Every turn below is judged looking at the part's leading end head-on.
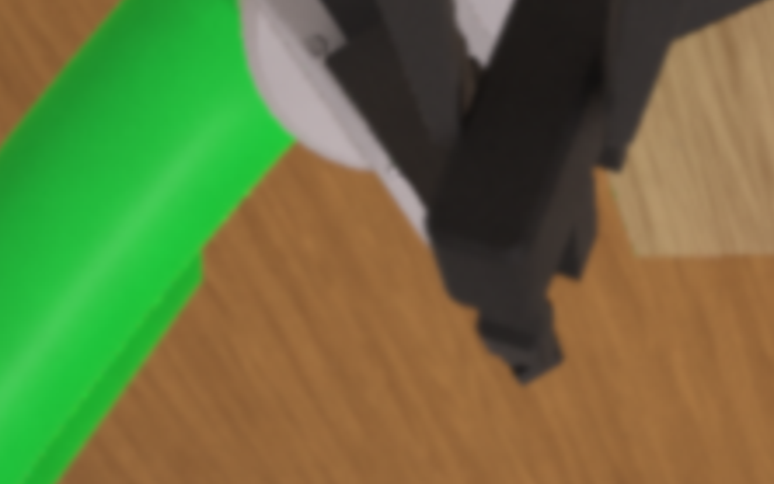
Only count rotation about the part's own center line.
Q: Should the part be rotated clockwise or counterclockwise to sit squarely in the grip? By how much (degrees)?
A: clockwise, 20 degrees

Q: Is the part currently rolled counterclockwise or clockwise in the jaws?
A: counterclockwise
